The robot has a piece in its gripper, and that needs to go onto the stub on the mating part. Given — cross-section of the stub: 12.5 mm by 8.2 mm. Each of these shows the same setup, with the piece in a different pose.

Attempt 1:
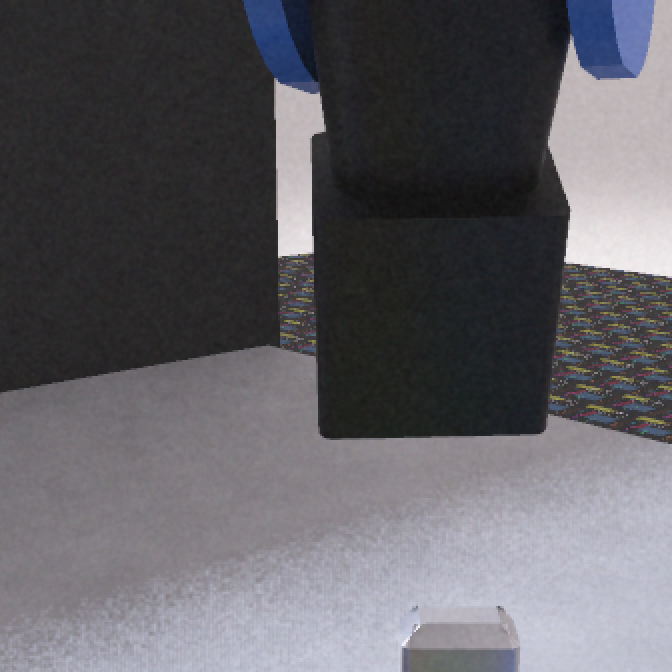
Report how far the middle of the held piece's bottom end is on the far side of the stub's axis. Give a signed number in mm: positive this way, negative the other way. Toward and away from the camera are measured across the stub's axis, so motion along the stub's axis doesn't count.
-1.2
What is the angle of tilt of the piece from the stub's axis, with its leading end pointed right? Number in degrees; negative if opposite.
-1
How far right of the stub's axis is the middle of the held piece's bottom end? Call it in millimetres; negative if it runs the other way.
-3.8
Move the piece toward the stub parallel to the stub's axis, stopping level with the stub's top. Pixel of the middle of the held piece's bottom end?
[423, 619]

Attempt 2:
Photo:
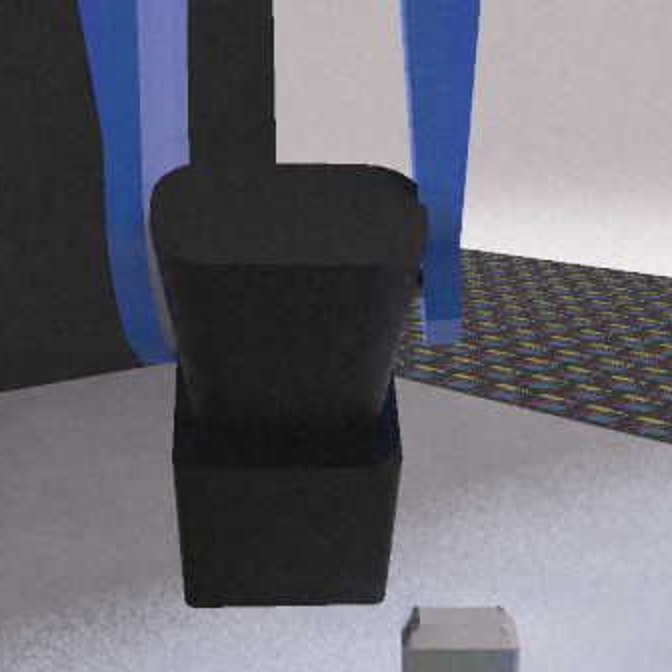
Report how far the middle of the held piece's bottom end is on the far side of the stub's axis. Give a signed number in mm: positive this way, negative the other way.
+8.9
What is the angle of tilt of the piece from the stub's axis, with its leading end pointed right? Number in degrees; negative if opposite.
-3
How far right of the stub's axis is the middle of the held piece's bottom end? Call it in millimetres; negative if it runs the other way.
-19.1
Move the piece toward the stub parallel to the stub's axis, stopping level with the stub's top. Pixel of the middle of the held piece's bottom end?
[285, 582]

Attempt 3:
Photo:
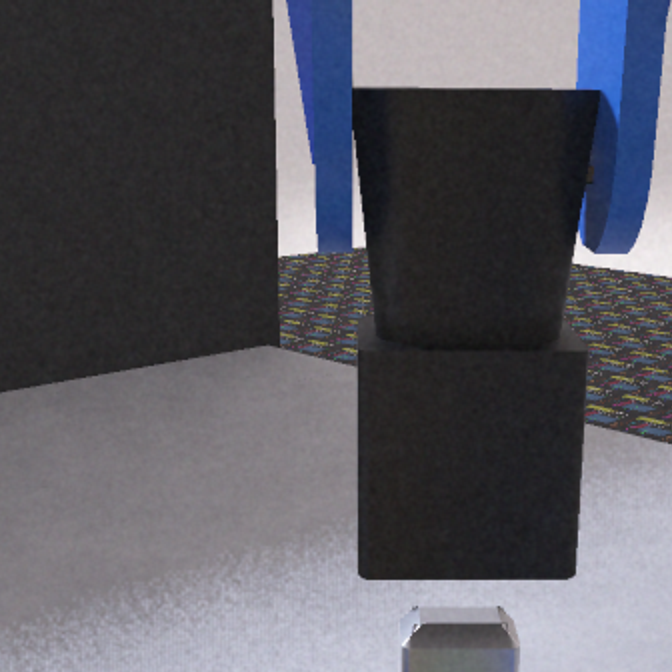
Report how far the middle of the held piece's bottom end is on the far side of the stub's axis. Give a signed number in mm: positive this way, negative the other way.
0.0
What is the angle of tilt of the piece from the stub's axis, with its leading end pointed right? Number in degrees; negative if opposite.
0
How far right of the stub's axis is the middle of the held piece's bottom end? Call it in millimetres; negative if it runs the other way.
0.0
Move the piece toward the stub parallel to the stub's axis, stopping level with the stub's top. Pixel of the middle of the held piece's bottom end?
[459, 615]
